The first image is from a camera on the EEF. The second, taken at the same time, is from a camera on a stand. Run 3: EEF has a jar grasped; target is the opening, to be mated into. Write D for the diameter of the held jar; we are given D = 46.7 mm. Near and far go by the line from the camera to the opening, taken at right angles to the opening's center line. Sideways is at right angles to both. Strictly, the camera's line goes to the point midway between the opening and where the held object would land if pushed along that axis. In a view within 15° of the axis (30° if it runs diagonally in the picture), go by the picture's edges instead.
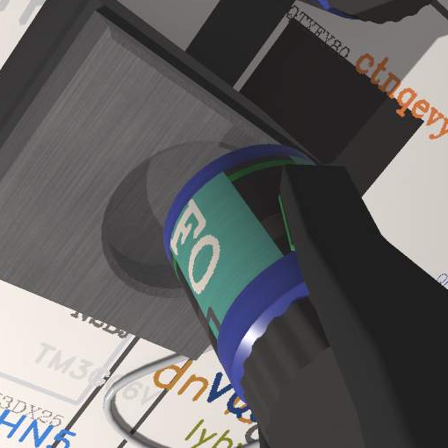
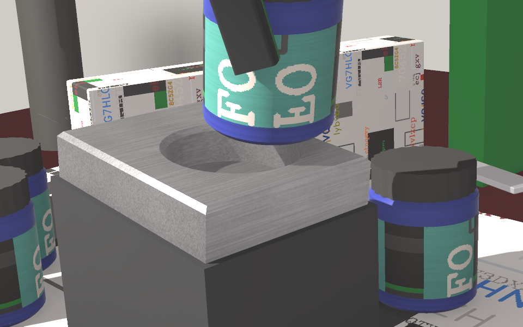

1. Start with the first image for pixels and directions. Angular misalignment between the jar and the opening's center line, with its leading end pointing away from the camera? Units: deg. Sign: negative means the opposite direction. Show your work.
Leading end at (242, 214)
30 mm back along its center line: (293, 288)
If it were straight, that would be at (292, 278)
The difference has a component of 10.0 px further from the camera
At about 3.0 px/mm, that's 10.0 / 3.0 = 3.3 mm
Its back end leans asin(3.3 / 30) = 6° that way, so its leading end points nearer to the camera
Answer: -6

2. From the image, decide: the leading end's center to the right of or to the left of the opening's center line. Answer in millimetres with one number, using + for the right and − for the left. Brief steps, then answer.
Leading end at (242, 214), opening at (190, 224)
Gap along the axis ≈ 9.3 mm
Pushed straight in, it lands at (229, 198)
Its miss has a component of 46.8 px to the right
Scale that way ≈ 3.52 px/mm
Offset = 46.8 / 3.52 = 13.3 mm
Answer: 13.3

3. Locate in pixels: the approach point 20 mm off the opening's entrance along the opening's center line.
(215, 263)

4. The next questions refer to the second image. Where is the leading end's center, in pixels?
(268, 118)

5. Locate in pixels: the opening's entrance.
(232, 146)

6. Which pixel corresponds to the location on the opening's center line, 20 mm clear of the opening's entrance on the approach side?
(233, 92)

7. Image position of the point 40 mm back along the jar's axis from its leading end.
(272, 10)

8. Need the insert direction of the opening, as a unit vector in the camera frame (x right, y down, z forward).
[-0.02, 0.93, 0.36]

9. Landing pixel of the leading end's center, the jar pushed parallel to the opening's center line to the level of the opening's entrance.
(267, 143)

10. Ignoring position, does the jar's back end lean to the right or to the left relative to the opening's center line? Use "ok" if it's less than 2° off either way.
ok

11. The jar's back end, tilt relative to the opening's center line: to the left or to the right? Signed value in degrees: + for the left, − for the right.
0
